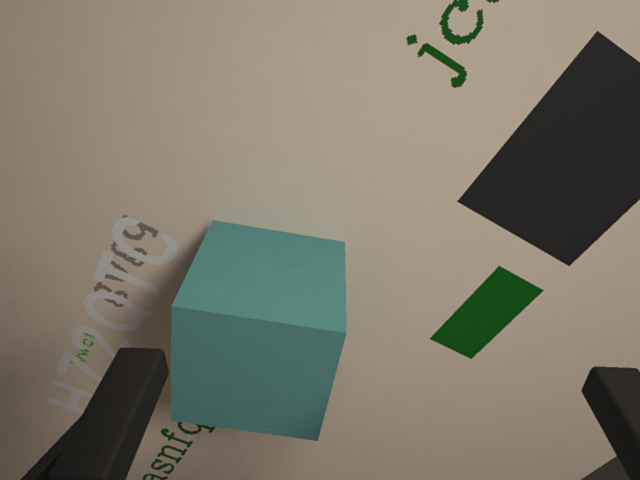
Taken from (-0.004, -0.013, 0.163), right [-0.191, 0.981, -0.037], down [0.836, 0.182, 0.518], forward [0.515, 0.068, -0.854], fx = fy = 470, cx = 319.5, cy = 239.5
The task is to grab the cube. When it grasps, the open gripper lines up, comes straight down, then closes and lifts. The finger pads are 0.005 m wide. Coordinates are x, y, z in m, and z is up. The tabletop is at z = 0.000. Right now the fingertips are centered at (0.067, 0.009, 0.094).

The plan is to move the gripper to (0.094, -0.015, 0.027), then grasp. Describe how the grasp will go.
It slips out as the fingers close.

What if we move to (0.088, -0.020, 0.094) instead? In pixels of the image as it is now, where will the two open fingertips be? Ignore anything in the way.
(36, 405) and (416, 421)

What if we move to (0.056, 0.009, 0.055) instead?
(214, 227) and (537, 238)
